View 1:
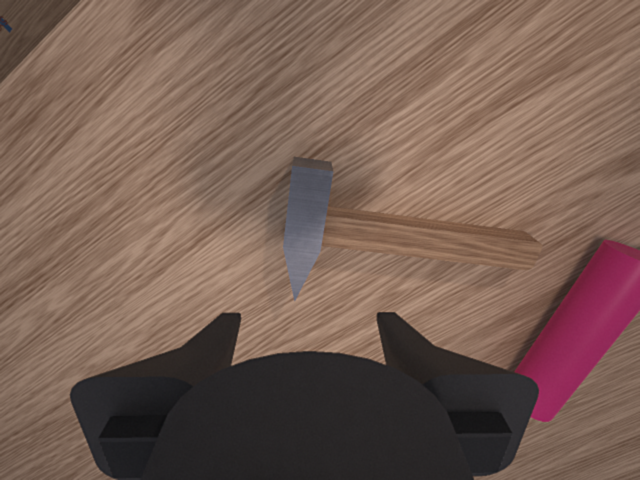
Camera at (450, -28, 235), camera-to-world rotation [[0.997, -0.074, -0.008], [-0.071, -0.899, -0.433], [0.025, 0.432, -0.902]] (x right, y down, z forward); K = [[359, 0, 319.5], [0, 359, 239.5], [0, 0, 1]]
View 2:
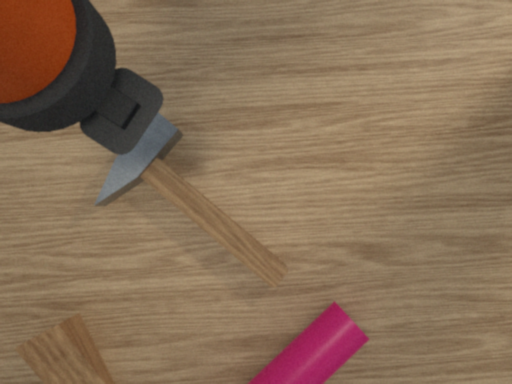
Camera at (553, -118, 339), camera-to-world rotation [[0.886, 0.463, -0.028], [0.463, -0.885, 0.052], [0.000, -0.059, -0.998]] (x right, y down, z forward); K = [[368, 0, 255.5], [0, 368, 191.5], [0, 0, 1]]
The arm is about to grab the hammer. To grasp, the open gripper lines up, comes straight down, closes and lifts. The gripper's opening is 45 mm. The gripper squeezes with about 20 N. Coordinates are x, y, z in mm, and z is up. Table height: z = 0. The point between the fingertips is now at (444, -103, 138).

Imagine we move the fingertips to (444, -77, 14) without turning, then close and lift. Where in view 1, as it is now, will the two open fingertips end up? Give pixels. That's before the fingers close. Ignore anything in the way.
(269, 155) and (343, 156)

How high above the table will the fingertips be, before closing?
14 mm

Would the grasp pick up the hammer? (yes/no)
no

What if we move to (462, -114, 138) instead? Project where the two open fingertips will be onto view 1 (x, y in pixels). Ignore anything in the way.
(299, 340) and (428, 339)

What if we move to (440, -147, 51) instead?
(271, 285) and (346, 285)
